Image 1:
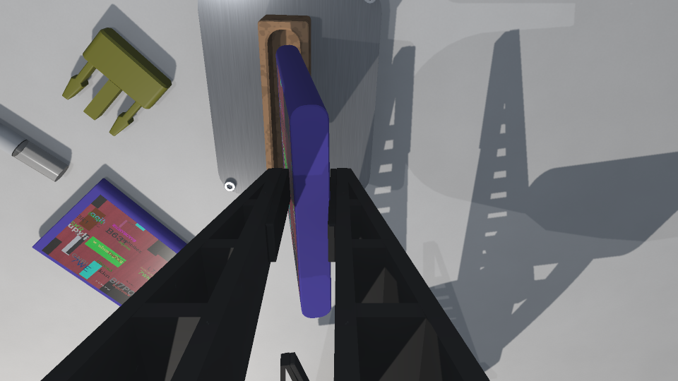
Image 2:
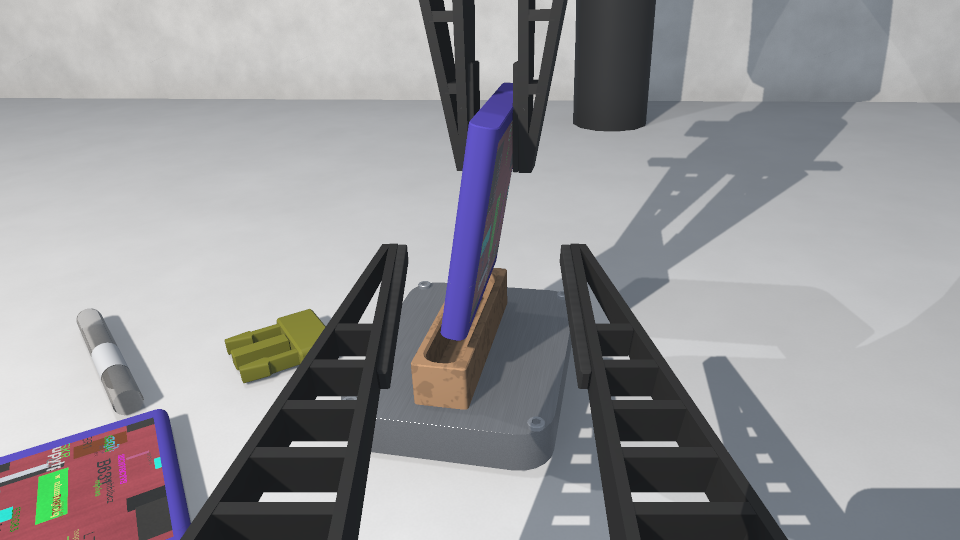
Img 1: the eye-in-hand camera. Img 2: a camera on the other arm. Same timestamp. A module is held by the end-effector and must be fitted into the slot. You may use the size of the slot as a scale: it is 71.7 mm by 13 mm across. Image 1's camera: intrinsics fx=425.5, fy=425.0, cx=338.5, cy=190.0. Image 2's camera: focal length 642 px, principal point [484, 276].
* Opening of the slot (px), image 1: [286, 117]
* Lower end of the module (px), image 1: [292, 129]
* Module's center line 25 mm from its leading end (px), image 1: [297, 154]
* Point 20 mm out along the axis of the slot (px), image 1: [280, 135]
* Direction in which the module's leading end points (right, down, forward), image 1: [-0.17, -0.49, 0.86]
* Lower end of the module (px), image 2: [471, 292]
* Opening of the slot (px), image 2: [464, 310]
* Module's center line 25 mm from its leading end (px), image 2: [480, 233]
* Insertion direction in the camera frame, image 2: [0.03, 0.89, 0.45]
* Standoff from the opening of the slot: 8.9 mm
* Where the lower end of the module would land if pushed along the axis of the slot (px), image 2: [472, 313]
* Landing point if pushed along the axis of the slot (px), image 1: [294, 122]
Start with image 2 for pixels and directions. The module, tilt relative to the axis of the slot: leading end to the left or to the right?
Left
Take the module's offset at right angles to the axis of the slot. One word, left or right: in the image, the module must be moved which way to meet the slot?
left
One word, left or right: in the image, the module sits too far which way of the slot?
right
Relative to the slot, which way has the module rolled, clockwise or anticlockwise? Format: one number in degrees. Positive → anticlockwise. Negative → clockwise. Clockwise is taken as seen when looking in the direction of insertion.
+2
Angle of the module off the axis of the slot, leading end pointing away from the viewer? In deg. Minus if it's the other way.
+2
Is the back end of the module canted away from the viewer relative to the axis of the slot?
No
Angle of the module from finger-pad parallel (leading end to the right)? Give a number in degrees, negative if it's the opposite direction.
-10
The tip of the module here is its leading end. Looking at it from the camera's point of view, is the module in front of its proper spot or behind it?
front
